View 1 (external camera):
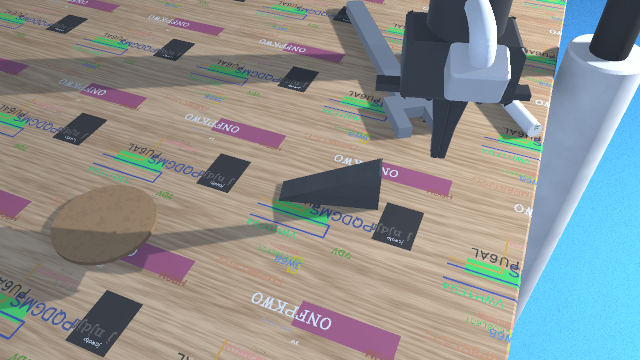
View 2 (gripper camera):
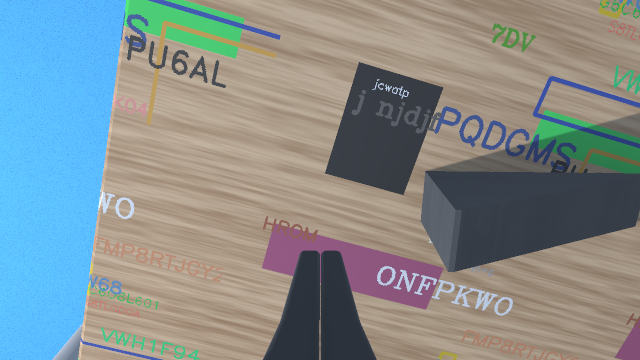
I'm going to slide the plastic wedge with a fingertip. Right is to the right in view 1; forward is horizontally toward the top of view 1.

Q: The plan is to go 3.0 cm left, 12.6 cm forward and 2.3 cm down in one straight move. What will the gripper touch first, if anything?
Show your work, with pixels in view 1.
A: Path of the gripper's tip: (437, 154) to (383, 88)
Height above the table: 6.3 cm to 3.9 cm
Nothing is in the way.
Answer: Nothing
